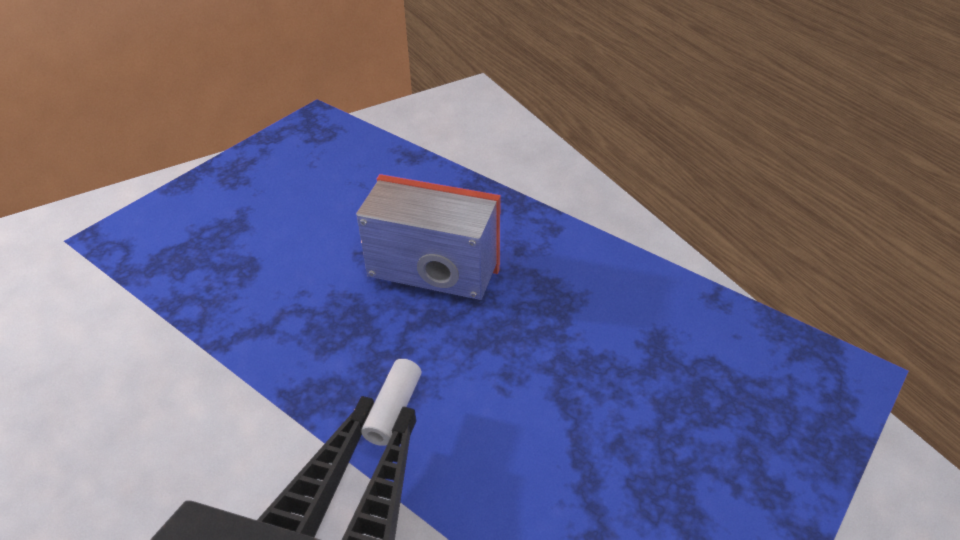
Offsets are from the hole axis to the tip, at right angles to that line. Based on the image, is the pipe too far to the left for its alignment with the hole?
No

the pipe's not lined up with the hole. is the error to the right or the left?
to the right

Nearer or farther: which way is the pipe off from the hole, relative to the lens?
Nearer
